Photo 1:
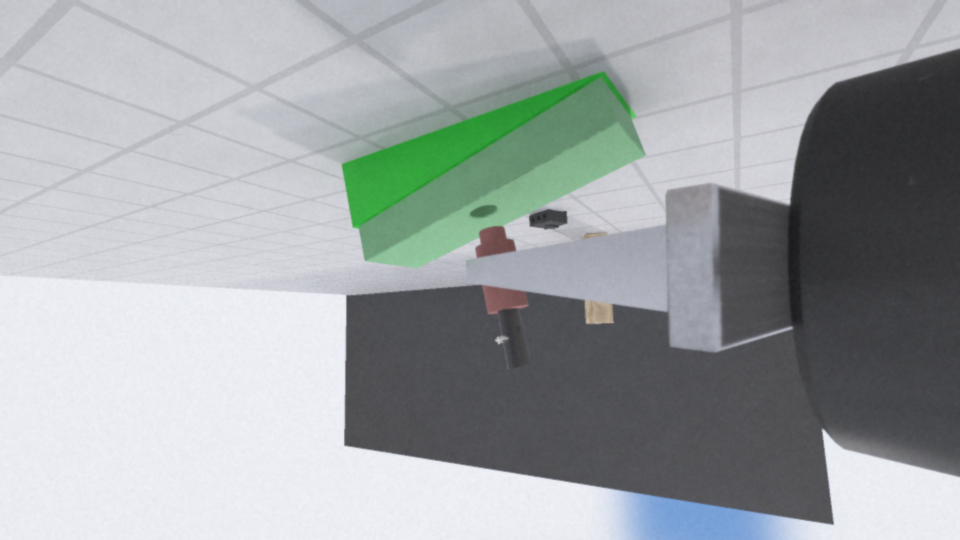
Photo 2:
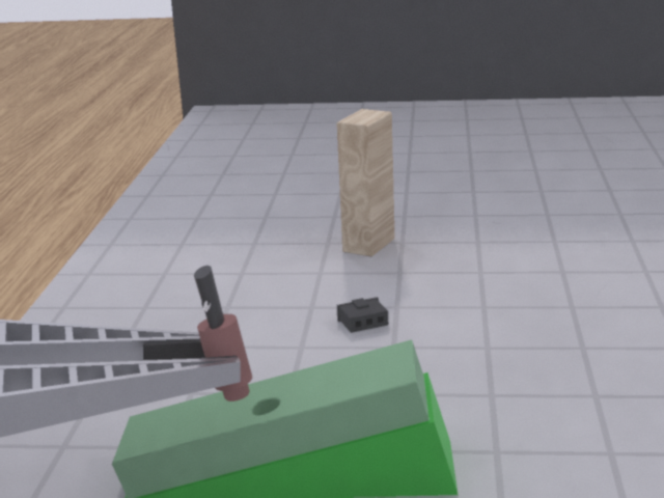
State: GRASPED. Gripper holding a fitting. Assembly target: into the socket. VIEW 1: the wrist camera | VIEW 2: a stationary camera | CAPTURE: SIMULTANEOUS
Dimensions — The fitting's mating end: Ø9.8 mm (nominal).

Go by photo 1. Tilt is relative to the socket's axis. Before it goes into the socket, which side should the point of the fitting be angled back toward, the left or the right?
It should be angled back toward the left.
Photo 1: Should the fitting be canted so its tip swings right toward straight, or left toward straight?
Left
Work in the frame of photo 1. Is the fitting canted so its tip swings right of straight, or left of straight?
Right
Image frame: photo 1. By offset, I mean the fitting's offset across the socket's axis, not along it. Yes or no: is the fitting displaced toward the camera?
Yes
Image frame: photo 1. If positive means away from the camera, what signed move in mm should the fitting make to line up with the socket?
+10.7 mm
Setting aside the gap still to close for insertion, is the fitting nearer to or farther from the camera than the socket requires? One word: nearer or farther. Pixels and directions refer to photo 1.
nearer
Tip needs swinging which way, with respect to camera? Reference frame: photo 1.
Away from the camera.
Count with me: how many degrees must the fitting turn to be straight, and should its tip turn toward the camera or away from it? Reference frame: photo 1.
5 degrees, away from the camera.
